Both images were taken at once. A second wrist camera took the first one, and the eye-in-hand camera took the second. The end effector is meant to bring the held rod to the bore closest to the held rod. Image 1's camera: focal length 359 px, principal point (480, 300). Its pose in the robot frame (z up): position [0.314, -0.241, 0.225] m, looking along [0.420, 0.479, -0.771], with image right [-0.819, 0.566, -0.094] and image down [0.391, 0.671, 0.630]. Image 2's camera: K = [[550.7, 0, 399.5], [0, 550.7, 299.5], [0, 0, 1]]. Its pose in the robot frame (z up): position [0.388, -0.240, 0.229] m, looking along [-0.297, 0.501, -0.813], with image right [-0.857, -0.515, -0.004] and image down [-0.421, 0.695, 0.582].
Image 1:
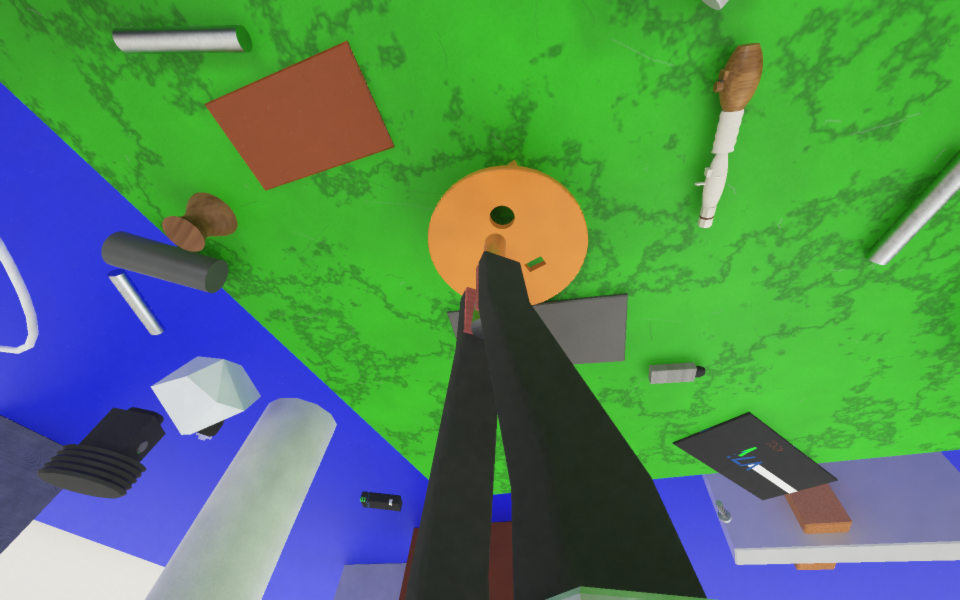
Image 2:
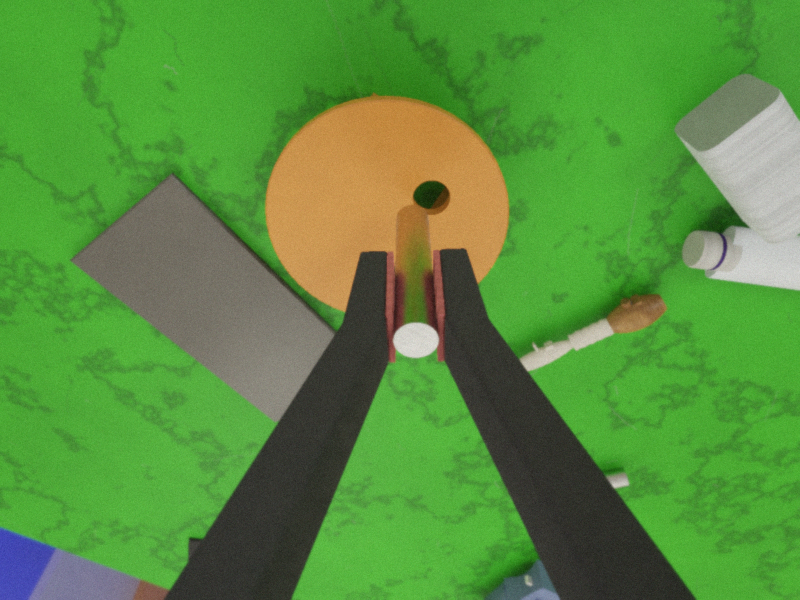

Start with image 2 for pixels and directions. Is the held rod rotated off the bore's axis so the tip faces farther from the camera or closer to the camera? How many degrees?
0 degrees
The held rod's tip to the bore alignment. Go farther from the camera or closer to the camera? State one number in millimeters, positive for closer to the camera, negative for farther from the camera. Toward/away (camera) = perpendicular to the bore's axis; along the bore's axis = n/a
0.0
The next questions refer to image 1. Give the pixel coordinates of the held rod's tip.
(495, 243)
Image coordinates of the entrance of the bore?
(502, 217)
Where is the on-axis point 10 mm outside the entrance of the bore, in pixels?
(500, 230)
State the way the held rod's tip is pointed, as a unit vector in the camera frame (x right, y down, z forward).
[0.09, -0.63, 0.77]
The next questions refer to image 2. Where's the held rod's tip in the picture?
(412, 219)
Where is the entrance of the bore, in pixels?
(431, 198)
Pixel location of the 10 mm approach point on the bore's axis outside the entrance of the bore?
(433, 216)
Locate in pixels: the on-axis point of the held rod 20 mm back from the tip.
(413, 264)
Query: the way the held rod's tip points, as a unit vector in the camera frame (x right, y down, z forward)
[0.00, -0.58, 0.81]
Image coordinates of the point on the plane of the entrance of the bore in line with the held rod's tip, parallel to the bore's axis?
(411, 199)
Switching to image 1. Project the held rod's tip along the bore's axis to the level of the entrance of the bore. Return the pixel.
(497, 228)
